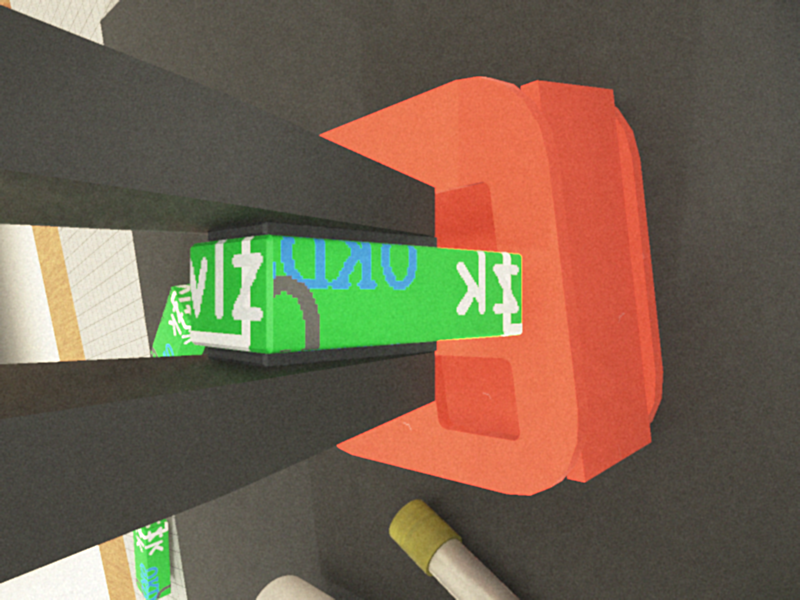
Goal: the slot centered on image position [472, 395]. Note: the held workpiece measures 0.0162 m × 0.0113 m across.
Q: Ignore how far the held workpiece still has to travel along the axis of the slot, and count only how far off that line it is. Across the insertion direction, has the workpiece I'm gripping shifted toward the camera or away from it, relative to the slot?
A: It has shifted toward the camera.

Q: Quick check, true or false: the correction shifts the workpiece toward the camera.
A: False

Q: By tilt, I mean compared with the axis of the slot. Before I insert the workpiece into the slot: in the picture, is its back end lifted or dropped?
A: Lifted

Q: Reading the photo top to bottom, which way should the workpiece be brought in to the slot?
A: Toward the bottom

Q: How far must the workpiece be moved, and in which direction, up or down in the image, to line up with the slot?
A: 15 mm down

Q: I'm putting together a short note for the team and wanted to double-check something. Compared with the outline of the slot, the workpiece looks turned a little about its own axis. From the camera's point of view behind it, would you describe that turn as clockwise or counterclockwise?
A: Clockwise

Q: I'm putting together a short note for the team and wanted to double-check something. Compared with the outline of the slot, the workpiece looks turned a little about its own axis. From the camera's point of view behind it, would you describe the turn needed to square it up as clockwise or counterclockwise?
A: Counterclockwise

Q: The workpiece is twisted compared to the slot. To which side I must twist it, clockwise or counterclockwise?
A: Counterclockwise

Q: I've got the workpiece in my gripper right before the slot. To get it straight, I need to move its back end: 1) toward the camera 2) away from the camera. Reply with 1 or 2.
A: 2
